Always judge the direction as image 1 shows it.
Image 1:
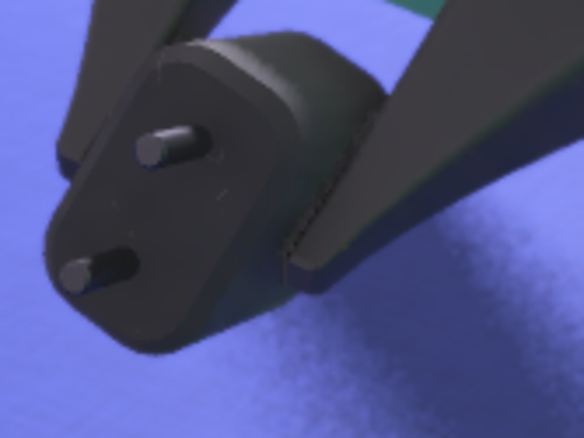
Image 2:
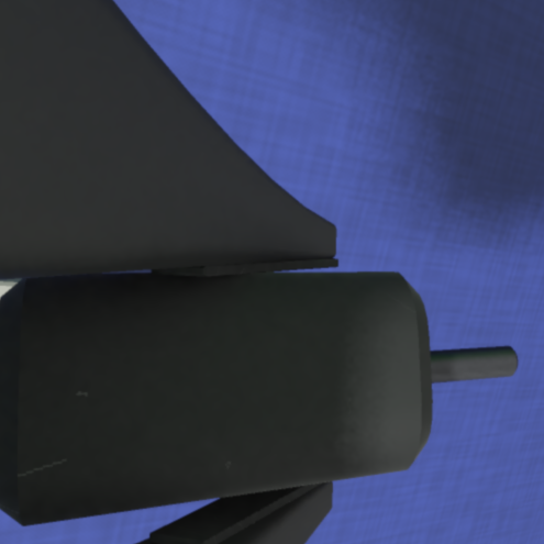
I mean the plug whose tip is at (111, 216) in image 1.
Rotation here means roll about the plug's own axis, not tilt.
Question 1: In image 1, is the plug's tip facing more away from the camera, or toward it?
toward
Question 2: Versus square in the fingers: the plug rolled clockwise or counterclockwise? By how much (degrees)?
clockwise, 11°
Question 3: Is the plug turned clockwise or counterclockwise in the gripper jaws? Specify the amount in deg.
clockwise, 11°
